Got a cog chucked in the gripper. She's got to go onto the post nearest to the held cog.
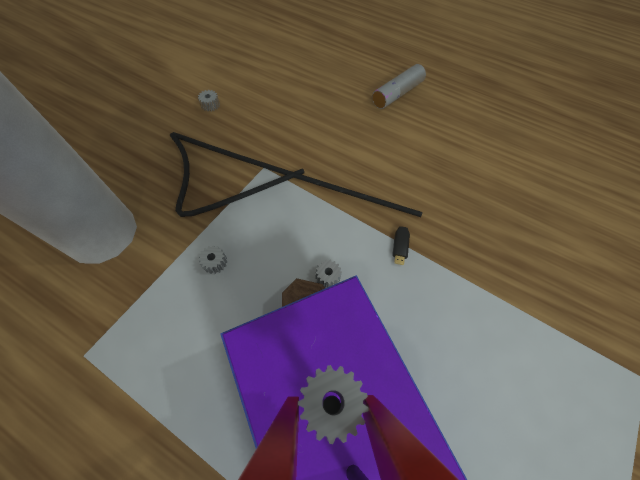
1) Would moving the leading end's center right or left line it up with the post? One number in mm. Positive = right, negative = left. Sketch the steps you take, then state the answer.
Leading end at [330, 403], post at [332, 405]
Gap along the axis ≈ 1.7 mm
Pushed straight on, it lands at [330, 403]
Its miss has a component of 1.4 px left
Scale that way ≈ 3.0 px/mm
Offset = 1.4 / 3.0 = 0.5 mm
So: 0.5
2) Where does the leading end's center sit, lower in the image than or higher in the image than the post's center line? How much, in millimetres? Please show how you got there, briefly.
Leading end at [330, 403], post at [332, 405]
Gap along the axis ≈ 1.7 mm
Pushed straight on, it lands at [330, 403]
Its miss has a component of 2.2 px toward the top of the picture
Scale that way ≈ 3.37 px/mm
Offset = 2.2 / 3.37 = 0.7 mm
So: 0.7 mm higher
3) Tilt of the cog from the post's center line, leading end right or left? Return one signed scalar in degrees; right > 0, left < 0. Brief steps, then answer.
Leading end at [330, 403]
10 mm back along its center line: [333, 402]
If it were straight, that would be at [333, 402]
The difference has a component of 0.0 px right
At about 3.31 px/mm, that's 0.0 / 3.31 = 0.0 mm
Its back end leans asin(0.0 / 10) = 0° that way
So: 0
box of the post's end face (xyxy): [322, 395, 341, 415]
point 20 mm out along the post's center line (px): [336, 405]
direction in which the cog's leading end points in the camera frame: [-0.03, 0.46, 0.88]
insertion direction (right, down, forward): [-0.03, 0.46, 0.88]
